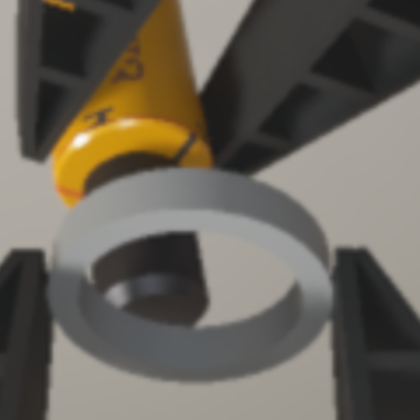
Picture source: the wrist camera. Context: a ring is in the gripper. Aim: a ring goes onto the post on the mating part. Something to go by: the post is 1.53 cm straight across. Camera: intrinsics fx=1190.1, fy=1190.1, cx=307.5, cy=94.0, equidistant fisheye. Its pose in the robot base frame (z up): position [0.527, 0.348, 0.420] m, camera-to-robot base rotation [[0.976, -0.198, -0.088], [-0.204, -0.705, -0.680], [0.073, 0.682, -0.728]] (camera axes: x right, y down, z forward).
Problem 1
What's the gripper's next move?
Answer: Swing the ring's back end 9° right and 4° farther from the camera, pivoting on its leading end. Shift the ring 5.7 mm left and 16.7 mm farther from the camera. Then push it straight on.

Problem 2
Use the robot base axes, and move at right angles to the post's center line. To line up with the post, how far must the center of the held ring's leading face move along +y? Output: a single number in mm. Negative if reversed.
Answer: -15.3

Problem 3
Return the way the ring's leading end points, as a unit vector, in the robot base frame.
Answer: [0.02, -0.01, -1.00]

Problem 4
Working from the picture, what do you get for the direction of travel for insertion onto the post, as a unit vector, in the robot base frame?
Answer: [-0.12, 0.08, -0.99]

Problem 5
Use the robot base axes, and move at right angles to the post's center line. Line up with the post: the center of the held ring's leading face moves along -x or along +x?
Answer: -x

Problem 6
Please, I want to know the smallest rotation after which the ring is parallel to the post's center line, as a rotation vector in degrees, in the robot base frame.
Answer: [5, 8, 0]
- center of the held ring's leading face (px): [191, 262]
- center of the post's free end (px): [154, 319]
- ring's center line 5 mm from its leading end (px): [190, 295]
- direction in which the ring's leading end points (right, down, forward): [-0.05, -0.68, 0.73]
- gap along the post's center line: 3.8 mm
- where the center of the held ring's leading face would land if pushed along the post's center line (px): [186, 236]
